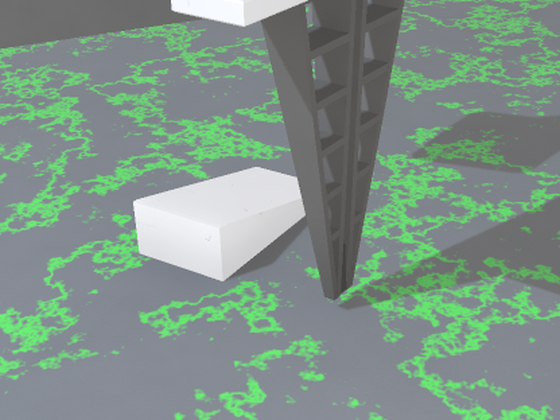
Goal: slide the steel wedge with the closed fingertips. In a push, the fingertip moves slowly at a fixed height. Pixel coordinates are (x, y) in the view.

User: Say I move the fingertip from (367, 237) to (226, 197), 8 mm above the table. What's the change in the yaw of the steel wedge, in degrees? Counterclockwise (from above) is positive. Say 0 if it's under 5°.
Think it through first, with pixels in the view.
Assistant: In the view, it goes mostly left.
The center of mass is at (226, 215).
The push's line passes above the center of mass.
Pushing left, above the center of mass, turns it counterclockwise.
Answer: 25
